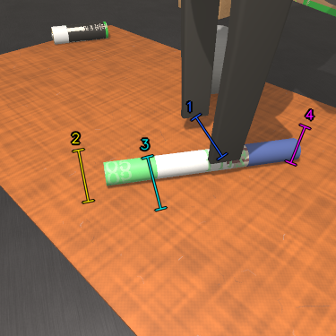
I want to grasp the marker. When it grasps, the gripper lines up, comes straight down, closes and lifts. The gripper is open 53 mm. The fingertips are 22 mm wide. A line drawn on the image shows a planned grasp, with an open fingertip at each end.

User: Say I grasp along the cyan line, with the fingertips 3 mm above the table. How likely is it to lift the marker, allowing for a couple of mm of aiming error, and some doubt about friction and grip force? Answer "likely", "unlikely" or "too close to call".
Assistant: likely
